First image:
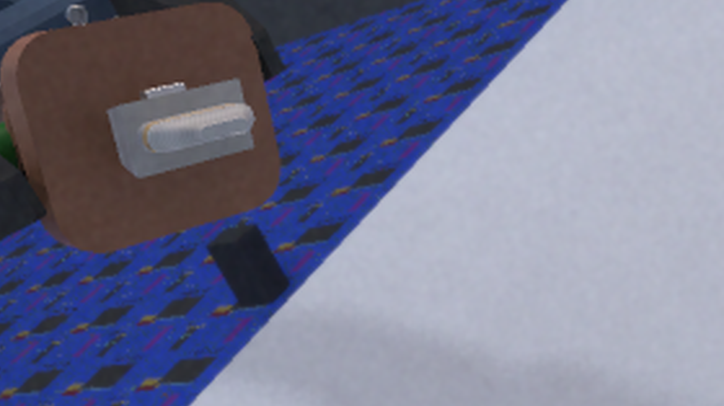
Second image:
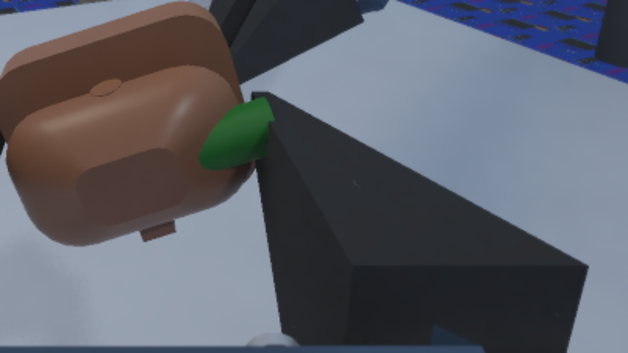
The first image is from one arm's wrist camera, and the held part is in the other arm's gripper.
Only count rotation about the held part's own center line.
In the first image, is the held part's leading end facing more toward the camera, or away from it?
toward

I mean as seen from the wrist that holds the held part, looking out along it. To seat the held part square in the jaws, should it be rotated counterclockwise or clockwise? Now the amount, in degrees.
17.0 degrees clockwise

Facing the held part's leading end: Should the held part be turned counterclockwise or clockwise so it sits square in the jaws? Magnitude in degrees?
17.0 degrees counterclockwise
